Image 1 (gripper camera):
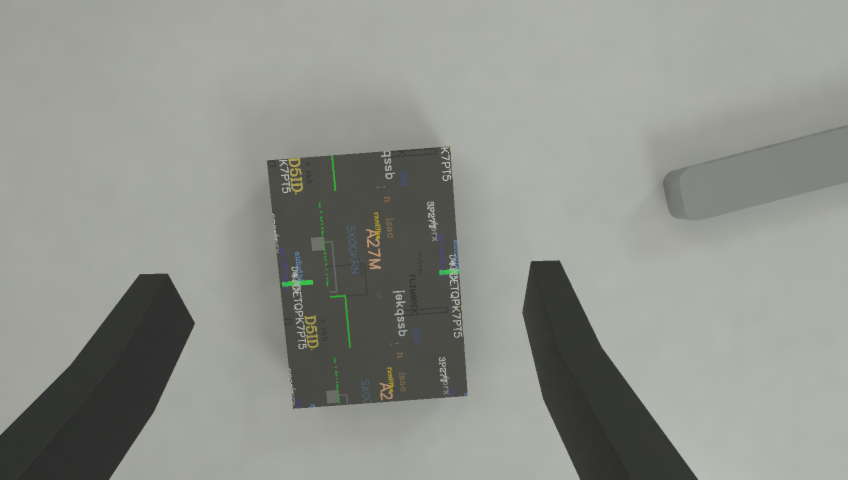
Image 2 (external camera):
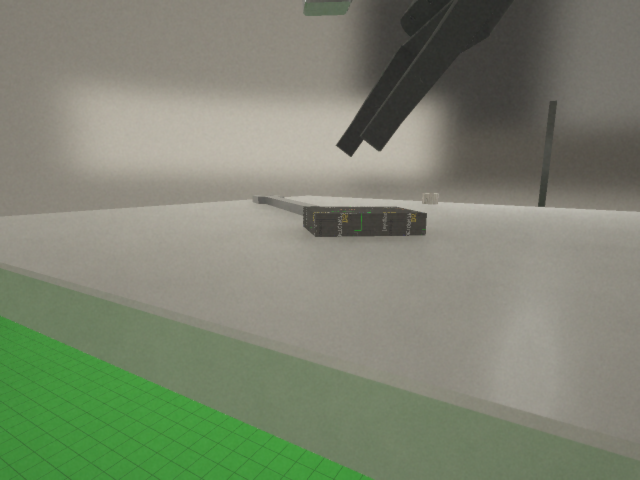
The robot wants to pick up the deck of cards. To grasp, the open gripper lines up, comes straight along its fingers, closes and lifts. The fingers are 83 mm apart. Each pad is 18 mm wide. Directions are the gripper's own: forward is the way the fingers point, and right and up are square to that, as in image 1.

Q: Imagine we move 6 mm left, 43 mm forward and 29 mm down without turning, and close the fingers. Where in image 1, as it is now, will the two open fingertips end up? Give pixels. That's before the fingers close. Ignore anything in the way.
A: [241, 265] and [475, 257]

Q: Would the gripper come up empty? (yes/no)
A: no

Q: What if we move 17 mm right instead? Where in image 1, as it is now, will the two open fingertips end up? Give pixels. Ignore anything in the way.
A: [250, 298] and [595, 286]

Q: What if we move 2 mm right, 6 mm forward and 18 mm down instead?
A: [223, 326] and [521, 316]

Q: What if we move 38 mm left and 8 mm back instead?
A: [5, 330] and [367, 318]
